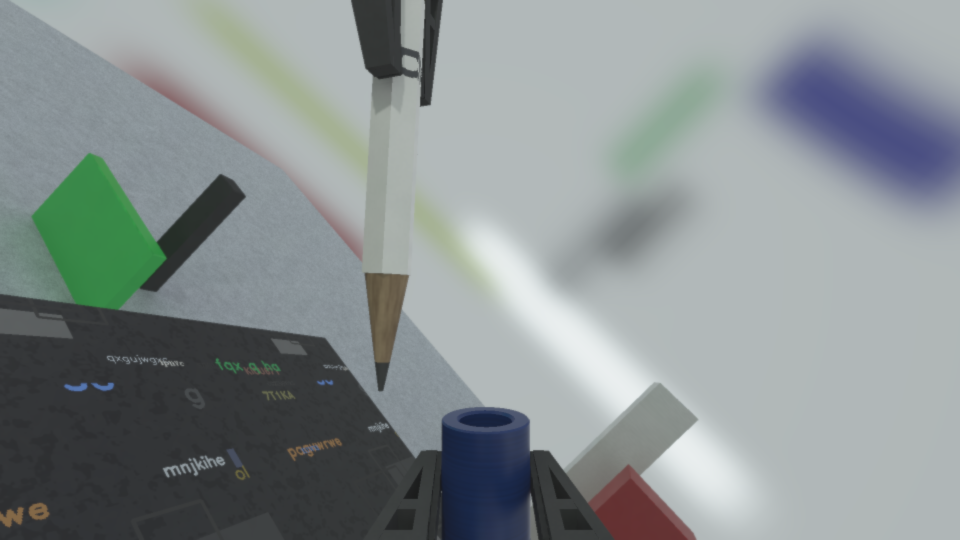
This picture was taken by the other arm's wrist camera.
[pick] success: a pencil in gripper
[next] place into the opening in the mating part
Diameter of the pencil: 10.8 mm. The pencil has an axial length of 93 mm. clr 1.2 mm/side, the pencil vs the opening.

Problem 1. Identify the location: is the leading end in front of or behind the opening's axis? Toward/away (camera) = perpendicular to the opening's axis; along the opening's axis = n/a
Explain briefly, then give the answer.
Leading end at [380, 390], opening at [485, 418]
Gap along the axis ≈ 11.2 mm
Pushed straight in, it lands at [380, 445]
Its miss has a component of 24.2 px toward the viewer
Scale that way ≈ 1.4 px/mm
Offset = 24.2 / 1.4 = 17.3 mm
So: In front

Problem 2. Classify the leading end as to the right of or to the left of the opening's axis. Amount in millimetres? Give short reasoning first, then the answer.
Leading end at [380, 390], opening at [485, 418]
Gap along the axis ≈ 11.2 mm
Pushed straight in, it lands at [380, 445]
Its miss has a component of 104.3 px to the left
Scale that way ≈ 4.42 px/mm
Offset = 104.3 / 4.42 = 23.6 mm
So: 23.6 mm left

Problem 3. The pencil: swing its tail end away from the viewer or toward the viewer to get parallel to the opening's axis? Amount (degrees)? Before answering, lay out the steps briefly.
If it were straight, the pencil would be seen about 77° from end-on
It's seen about 78° from end-on
Its tail end leans 78 - 77 = 1° away from the viewer, so its leading end points toward the viewer
So: 1 deg toward

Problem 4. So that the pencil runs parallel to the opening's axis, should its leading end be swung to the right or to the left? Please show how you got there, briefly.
Leading end at [380, 390]
50 mm back along its center line: [393, 152]
If it were straight, that would be at [381, 151]
The difference has a component of 11.4 px to the right
At about 4.8 px/mm, that's 11.4 / 4.8 = 2.4 mm
Its tail end leans asin(2.4 / 50) = 3° that way, so its leading end points to the left
So: Right
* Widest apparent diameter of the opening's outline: 53 px
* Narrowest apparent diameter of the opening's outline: 15 px
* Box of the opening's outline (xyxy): [459, 411, 512, 426]
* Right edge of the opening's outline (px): [511, 417]
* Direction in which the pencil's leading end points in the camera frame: [-0.05, 1.00, -0.04]
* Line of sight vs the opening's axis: 74 deg
